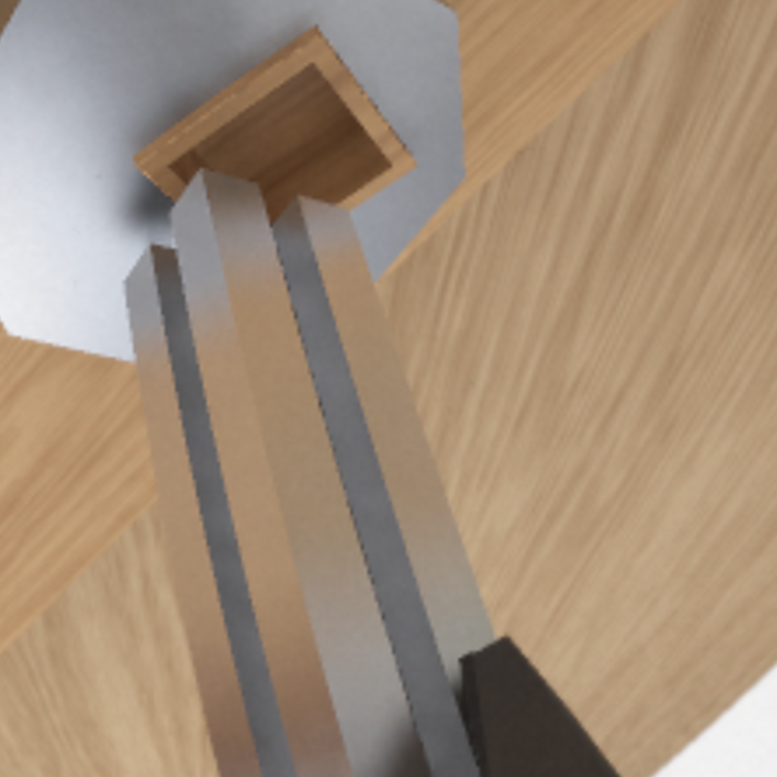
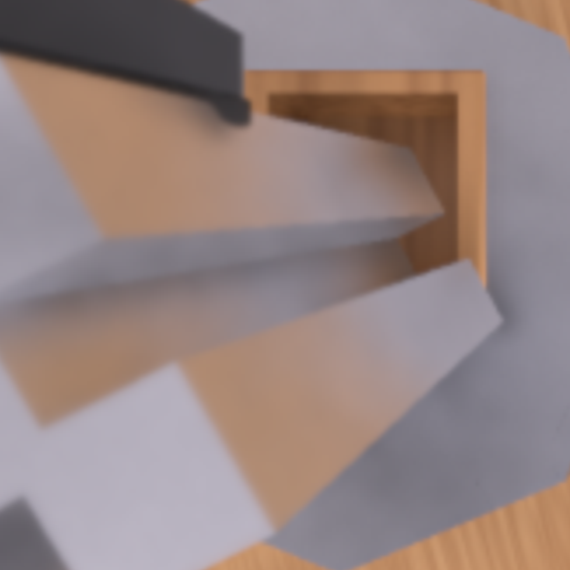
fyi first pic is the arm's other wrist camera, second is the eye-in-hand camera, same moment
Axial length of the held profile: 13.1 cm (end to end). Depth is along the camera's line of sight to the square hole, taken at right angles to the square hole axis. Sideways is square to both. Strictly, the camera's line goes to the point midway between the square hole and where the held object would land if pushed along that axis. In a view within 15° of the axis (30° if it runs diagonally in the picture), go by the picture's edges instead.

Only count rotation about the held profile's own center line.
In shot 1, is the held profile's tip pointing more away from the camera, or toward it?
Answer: Away

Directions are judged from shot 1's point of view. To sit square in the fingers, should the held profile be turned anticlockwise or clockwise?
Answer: Clockwise
